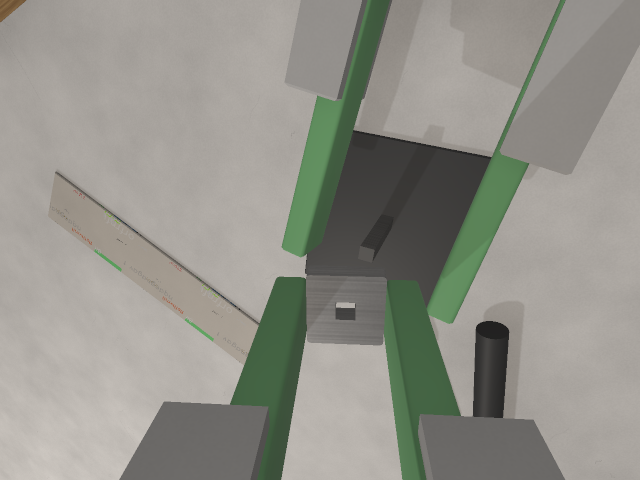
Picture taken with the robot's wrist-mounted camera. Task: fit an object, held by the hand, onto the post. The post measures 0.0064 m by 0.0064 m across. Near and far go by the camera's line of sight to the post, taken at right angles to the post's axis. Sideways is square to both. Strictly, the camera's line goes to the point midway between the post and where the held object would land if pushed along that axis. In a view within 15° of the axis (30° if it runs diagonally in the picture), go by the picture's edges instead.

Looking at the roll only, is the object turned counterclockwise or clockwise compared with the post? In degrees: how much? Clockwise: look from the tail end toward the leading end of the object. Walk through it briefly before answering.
Across its leading end, its midline runs from [308, 298] to [383, 300]
Matched to the post, that would run from [308, 294] to [382, 305]
So it's rolled about 8° counterclockwise
Answer: counterclockwise, 8°
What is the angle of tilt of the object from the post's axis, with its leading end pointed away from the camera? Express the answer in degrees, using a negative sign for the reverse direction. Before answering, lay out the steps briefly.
Leading end at [345, 299]
10 mm back along its center line: [345, 314]
If it were straight, that would be at [336, 314]
The difference has a component of 3.9 px closer to the camera
At about 2.3 px/mm, that's 3.9 / 2.3 = 1.7 mm
Its tail end leans asin(1.7 / 10) = 10° that way, so its leading end points farther from the camera
Answer: +10
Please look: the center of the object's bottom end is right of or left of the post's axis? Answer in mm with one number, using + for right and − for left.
+2.3
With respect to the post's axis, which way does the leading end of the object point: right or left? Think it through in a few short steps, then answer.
Leading end at [345, 299]
10 mm back along its center line: [345, 314]
If it were straight, that would be at [336, 314]
The difference has a component of 7.1 px right
At about 2.95 px/mm, that's 7.1 / 2.95 = 2.4 mm
Its tail end leans asin(2.4 / 10) = 14° that way, so its leading end points left
Answer: left
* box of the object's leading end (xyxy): [308, 264, 385, 332]
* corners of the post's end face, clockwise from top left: [360, 245], [374, 249], [372, 262], [357, 258]
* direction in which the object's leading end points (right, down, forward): [0.07, -0.37, 0.93]
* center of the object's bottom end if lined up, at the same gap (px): [341, 293]
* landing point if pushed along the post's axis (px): [369, 259]
